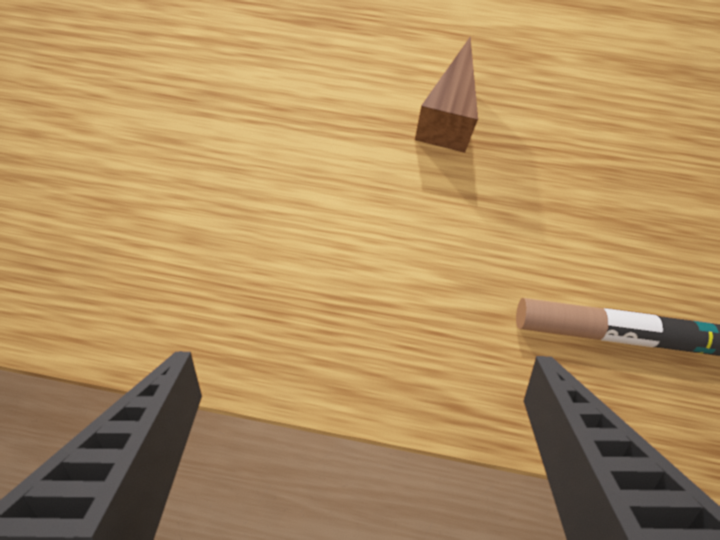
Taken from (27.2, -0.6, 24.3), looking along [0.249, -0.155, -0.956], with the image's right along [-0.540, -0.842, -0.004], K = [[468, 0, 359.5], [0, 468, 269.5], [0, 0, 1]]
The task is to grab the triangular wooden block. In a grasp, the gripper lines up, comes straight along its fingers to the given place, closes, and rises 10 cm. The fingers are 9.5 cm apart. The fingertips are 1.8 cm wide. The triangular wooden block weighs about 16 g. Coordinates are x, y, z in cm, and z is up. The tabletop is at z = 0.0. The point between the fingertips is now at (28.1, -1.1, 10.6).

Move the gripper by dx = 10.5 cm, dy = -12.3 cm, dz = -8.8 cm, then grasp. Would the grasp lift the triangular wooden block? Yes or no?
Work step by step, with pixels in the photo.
Open fingertips: (360, 106) and (529, 107)
Their height above the table: 1.8 cm
Way in: clear.
The fingers overlap it by 2.3 cm from their tips.
Width at the pads: 2.9 cm
Once gripped, the pads press on it head-on.
Weight: about 16 g
Center of mass: (451, 105)
The pads can hold that.
Answer: Yes

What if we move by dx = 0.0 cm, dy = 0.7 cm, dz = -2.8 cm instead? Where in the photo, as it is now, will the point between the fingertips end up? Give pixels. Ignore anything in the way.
(344, 395)

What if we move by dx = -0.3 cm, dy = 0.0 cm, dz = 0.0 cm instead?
(368, 385)

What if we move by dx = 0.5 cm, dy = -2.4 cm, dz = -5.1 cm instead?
(406, 342)

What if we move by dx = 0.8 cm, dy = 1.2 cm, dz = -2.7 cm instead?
(320, 381)

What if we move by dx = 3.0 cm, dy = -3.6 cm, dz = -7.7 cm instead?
(391, 292)

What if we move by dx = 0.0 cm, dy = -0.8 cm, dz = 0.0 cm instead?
(386, 361)

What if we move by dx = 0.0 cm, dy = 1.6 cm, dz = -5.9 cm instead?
(328, 410)

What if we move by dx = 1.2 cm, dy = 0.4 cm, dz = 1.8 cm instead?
(324, 340)
